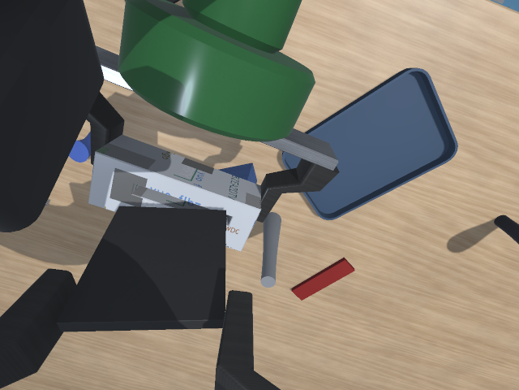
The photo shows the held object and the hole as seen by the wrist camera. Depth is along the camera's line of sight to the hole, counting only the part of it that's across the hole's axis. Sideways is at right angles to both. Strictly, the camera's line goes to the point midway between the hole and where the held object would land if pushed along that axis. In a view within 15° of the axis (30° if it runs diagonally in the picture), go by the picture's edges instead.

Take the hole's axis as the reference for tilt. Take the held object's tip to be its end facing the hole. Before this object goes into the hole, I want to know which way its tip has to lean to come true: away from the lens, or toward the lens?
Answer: Away from the lens
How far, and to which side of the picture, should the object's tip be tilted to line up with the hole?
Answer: 7.9° to the right
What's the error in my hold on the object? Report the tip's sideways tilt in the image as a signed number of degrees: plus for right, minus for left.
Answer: -7.9°
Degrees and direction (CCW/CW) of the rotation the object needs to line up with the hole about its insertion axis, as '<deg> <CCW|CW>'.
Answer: 15.6 CW
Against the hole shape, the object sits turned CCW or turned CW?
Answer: CCW
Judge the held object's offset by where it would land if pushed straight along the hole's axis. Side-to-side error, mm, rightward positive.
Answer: -2.4 mm
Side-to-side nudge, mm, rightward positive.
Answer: 2.4 mm
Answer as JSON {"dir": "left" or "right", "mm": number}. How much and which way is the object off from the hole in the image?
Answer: {"dir": "left", "mm": 2.4}
